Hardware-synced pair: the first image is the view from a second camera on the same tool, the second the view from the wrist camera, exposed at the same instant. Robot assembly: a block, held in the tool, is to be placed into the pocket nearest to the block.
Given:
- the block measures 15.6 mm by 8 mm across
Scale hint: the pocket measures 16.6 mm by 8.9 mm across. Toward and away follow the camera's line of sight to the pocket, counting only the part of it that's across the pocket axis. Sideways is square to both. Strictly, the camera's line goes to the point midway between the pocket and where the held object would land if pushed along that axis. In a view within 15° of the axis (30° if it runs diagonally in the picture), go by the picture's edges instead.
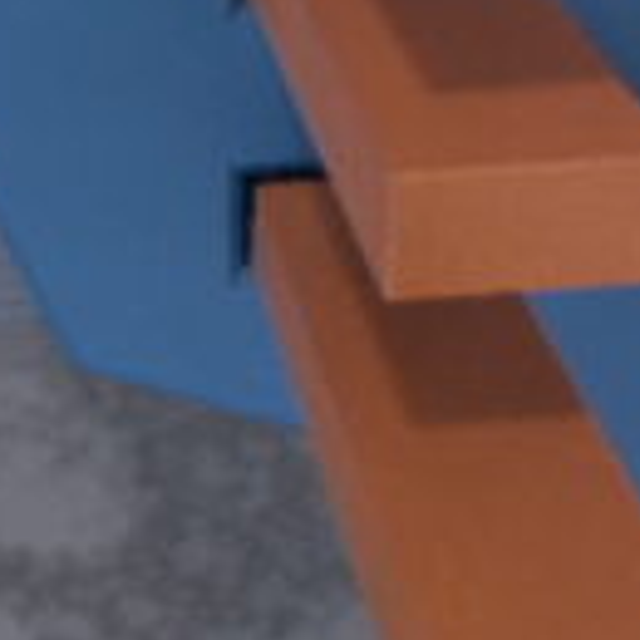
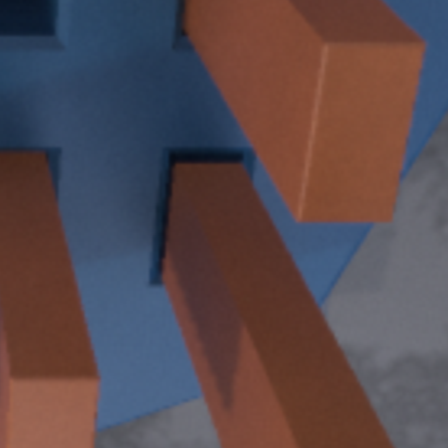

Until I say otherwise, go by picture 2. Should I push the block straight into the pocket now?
Yes. It's lined up and straight, so guide it straight in.
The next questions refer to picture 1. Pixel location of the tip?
(351, 222)
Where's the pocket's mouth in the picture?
(347, 219)
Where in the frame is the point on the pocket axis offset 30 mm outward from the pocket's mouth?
(436, 419)
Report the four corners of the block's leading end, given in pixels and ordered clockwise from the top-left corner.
(254, 185), (452, 170), (447, 259), (254, 272)
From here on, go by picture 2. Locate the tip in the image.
(201, 222)
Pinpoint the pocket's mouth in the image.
(201, 218)
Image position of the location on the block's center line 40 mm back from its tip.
(284, 413)
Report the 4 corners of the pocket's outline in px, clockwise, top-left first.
(171, 156), (246, 156), (229, 278), (158, 278)
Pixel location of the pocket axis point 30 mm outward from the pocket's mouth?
(260, 350)
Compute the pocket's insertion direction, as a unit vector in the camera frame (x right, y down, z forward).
[0.00, -0.47, 0.88]
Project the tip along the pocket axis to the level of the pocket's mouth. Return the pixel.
(199, 217)
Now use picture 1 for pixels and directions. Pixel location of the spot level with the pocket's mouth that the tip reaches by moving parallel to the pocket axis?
(349, 216)
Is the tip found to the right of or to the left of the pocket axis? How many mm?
0 mm
